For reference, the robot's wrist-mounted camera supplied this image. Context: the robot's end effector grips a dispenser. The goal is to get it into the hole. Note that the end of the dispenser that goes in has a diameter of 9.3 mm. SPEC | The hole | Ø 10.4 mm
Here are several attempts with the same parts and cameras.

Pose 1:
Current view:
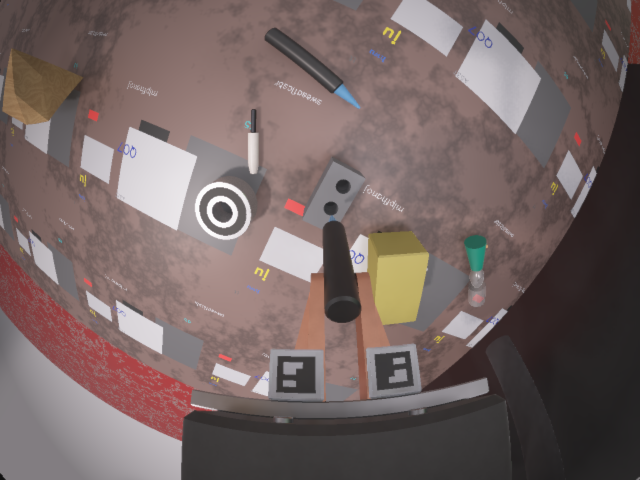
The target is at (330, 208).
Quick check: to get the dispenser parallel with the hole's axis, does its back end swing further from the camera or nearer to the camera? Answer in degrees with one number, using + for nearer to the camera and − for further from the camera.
0
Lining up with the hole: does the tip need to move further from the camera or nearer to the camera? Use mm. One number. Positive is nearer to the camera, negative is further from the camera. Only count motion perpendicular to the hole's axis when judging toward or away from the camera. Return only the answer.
0
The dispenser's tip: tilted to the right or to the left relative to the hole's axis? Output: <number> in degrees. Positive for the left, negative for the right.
0

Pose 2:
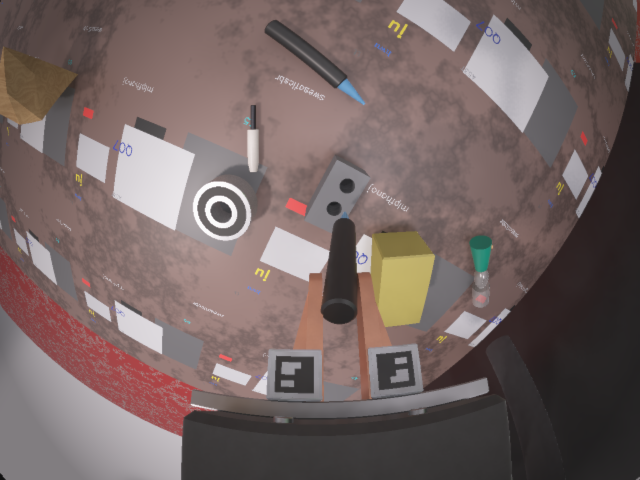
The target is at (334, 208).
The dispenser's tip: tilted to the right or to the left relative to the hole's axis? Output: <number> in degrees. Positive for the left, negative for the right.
-7

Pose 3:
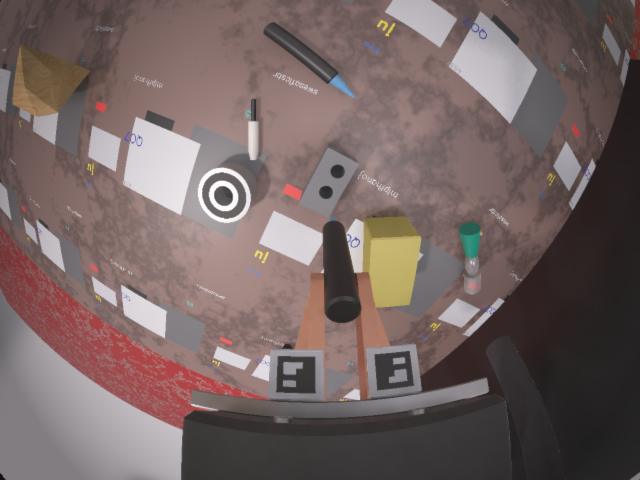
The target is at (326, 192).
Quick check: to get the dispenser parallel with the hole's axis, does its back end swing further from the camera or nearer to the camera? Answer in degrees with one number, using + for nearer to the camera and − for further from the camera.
-2
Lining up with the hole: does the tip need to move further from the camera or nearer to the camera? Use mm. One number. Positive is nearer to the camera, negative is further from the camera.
7
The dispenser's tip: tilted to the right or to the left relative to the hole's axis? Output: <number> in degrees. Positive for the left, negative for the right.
1

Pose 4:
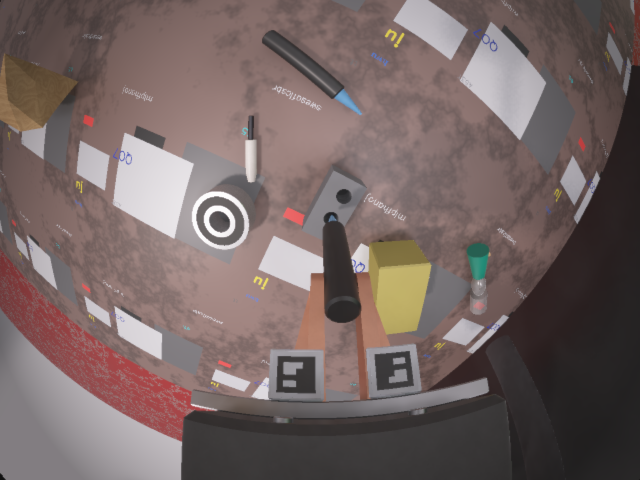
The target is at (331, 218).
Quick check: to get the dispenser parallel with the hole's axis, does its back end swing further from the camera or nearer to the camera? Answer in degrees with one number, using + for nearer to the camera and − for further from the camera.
0
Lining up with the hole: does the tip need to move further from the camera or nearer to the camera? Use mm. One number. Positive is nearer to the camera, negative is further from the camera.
-5
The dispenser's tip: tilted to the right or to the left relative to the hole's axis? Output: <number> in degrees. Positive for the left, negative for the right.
0

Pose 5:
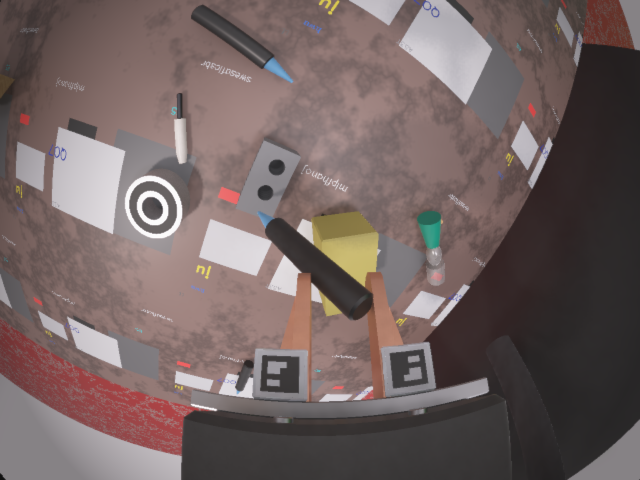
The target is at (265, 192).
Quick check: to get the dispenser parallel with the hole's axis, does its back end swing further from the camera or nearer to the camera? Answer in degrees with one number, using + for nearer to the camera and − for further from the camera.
2
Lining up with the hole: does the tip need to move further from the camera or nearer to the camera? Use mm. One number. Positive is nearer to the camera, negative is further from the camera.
8
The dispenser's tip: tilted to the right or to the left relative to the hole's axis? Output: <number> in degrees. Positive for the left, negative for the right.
25

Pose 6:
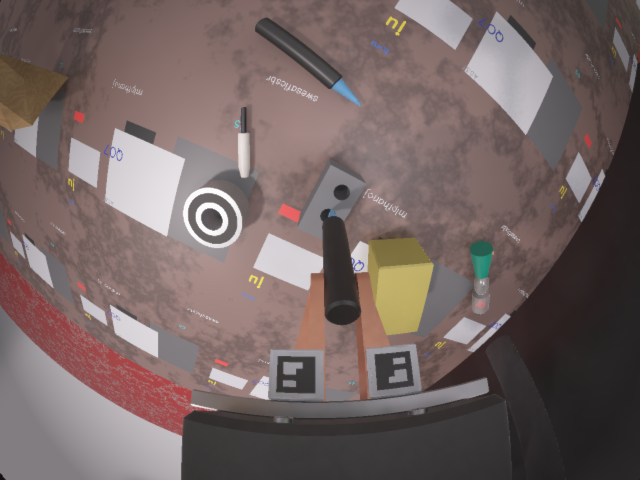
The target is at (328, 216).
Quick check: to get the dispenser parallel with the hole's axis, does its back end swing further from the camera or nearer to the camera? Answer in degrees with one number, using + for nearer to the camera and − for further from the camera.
2
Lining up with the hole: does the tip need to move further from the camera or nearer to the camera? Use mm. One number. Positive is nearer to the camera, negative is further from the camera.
-4

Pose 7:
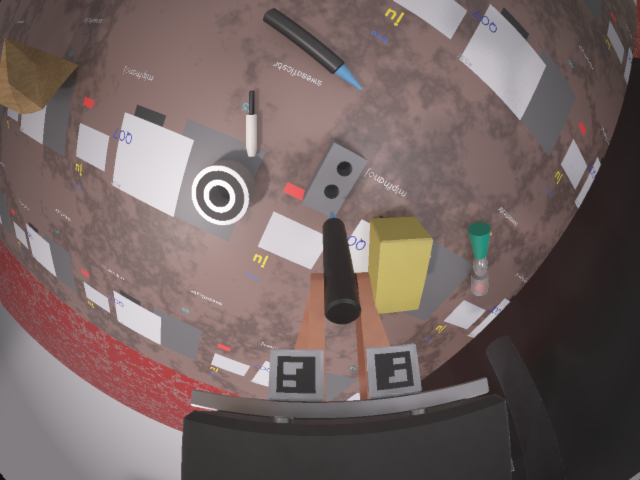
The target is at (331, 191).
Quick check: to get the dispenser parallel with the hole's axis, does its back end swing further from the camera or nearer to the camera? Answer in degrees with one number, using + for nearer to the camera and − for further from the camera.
0
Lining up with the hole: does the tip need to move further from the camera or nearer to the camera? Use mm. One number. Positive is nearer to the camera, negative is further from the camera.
9
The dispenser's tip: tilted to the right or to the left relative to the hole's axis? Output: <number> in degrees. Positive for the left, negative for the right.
0

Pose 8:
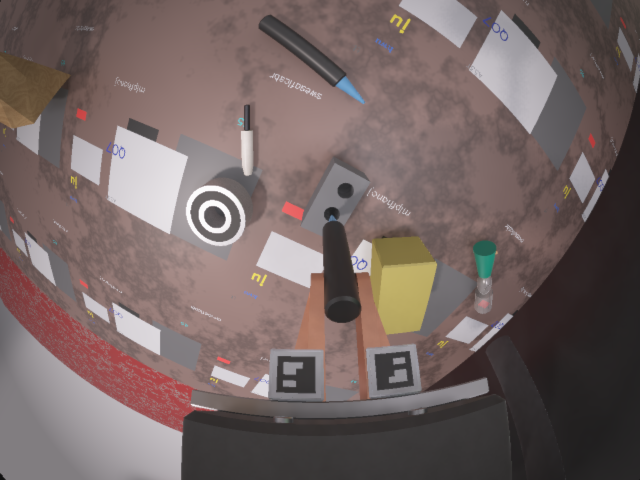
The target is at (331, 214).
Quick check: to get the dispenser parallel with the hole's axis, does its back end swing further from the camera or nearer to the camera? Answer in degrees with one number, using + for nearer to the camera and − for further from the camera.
-2
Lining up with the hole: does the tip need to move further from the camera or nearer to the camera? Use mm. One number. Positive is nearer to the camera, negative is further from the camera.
2
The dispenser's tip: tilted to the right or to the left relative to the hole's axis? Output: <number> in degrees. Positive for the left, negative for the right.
1
